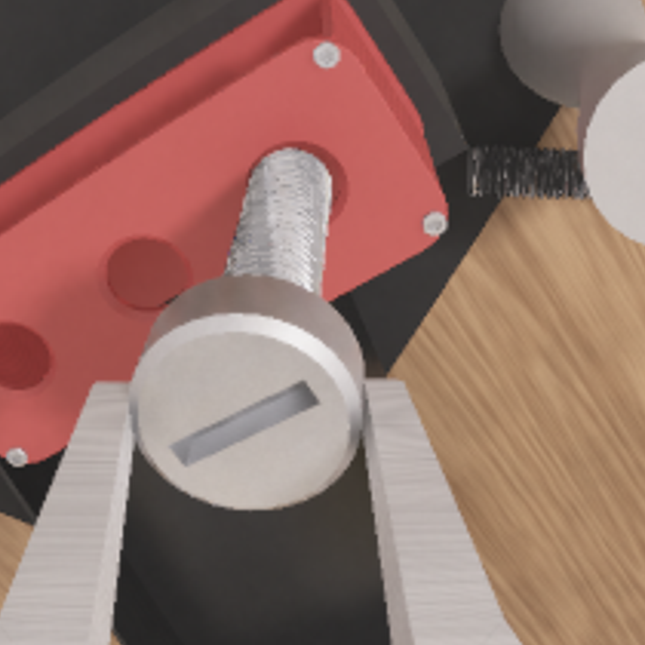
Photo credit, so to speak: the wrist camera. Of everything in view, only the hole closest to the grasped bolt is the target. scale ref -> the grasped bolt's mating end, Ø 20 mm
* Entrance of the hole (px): x=296, y=189
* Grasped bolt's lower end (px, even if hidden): x=291, y=184
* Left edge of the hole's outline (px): x=253, y=188
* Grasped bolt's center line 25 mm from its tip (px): x=283, y=226
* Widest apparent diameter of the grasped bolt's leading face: 75 px
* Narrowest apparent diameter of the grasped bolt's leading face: 69 px
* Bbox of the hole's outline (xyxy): [253, 148, 339, 228]
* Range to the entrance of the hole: 26.4 cm
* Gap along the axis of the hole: 0.7 mm
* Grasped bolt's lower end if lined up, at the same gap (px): x=296, y=190
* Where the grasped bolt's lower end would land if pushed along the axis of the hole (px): x=291, y=183
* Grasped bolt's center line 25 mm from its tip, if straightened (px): x=290, y=226

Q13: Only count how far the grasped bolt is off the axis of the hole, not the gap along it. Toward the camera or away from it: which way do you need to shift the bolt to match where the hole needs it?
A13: Away

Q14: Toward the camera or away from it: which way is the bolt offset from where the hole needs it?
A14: Toward

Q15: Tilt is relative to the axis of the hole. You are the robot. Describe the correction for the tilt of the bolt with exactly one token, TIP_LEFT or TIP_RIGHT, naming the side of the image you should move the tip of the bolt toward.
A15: TIP_LEFT

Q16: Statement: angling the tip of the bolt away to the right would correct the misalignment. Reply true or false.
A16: false
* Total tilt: 3.6°
